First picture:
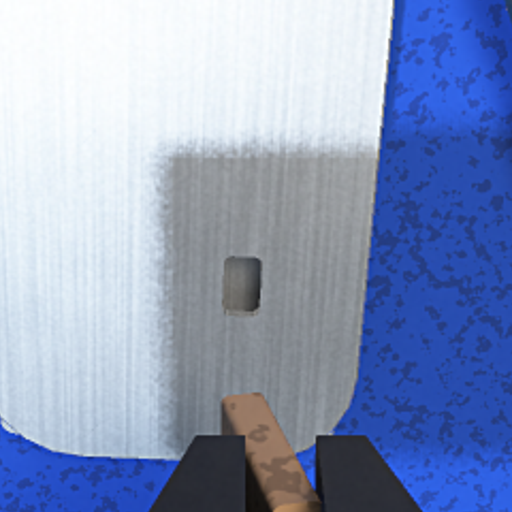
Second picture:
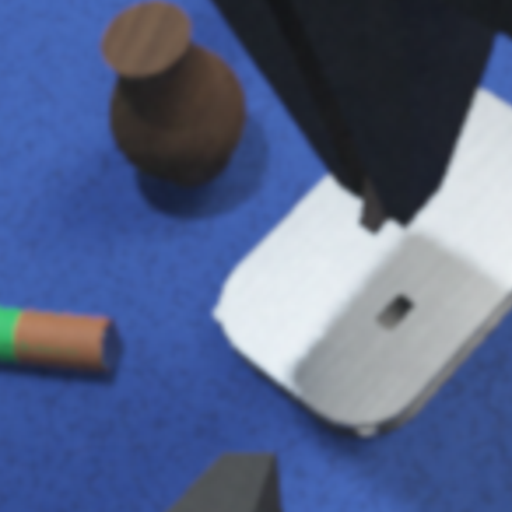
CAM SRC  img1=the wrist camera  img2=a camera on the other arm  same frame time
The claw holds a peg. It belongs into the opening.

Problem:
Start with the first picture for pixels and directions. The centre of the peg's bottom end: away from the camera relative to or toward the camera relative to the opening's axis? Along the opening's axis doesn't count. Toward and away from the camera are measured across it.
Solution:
Toward

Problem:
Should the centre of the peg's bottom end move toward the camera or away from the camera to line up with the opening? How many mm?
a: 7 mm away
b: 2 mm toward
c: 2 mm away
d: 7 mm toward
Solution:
c

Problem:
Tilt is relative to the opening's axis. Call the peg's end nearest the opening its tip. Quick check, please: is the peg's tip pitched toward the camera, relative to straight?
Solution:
No

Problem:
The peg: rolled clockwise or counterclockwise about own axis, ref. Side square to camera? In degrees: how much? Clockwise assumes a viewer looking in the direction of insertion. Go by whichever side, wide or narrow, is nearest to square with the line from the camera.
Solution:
Clockwise, 22°

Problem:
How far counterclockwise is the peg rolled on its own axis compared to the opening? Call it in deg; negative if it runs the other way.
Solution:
3
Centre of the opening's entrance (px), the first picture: (241, 287)
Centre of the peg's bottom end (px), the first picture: (242, 429)
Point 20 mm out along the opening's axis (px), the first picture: (241, 346)
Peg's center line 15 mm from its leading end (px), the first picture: (273, 492)
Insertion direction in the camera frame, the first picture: [0.00, -0.44, 0.90]
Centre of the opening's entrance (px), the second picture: (395, 312)
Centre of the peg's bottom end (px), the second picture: (378, 215)
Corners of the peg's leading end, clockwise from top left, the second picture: (383, 193), (402, 208), (374, 238), (355, 223)
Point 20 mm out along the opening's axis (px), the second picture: (385, 276)
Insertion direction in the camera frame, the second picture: [0.04, 0.44, 0.90]
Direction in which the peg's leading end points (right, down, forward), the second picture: [-0.18, 0.35, 0.92]
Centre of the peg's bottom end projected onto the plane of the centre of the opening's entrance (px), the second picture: (401, 306)
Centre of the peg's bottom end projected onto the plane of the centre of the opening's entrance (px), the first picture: (242, 274)
